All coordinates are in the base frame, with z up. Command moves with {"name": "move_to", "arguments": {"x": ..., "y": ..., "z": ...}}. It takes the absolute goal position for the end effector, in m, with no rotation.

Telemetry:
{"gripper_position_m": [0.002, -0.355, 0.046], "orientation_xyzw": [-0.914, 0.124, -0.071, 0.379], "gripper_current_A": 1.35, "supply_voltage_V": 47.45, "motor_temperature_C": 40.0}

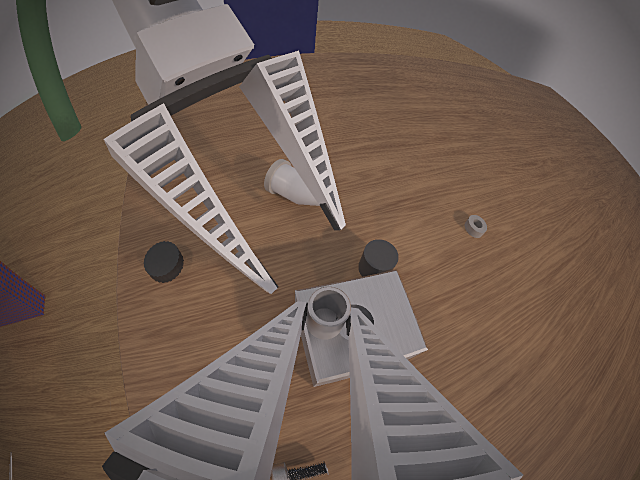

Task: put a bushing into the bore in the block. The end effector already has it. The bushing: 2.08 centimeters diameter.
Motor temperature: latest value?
40.0 C
